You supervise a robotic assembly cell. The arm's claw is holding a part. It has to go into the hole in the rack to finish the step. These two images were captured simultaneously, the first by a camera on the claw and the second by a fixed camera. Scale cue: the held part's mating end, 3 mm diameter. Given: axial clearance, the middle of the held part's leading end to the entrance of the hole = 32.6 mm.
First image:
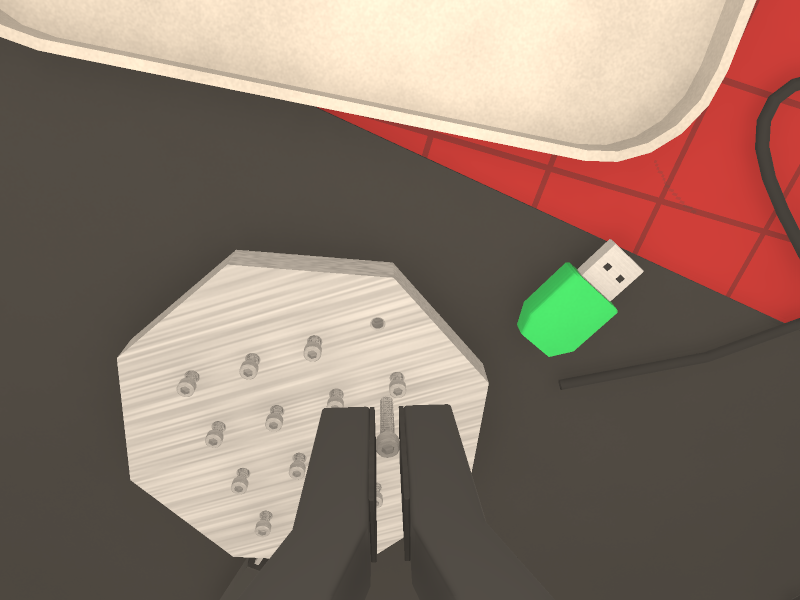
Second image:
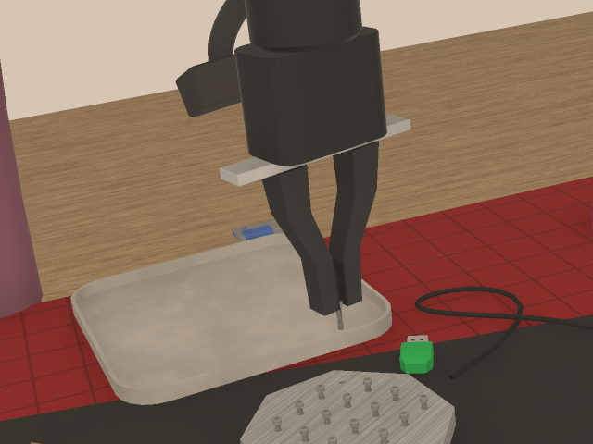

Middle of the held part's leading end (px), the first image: (386, 401)
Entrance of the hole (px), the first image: (377, 324)
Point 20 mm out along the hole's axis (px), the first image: (377, 362)
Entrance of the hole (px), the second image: (341, 381)
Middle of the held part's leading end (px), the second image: (340, 329)
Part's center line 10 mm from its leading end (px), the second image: (339, 312)
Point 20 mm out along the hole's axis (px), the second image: (338, 349)
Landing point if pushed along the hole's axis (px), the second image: (346, 382)
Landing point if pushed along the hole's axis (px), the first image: (384, 331)
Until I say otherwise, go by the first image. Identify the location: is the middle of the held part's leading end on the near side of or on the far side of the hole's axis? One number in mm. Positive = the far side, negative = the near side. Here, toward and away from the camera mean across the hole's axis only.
2
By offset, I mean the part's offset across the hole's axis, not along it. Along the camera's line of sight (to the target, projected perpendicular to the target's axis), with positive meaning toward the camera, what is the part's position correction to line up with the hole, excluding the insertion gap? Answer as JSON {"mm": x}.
{"mm": 2}
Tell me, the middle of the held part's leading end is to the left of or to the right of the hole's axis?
Right
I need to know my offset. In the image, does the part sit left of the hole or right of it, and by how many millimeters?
Right of it, 2 mm
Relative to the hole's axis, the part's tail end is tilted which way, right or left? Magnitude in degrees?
0°
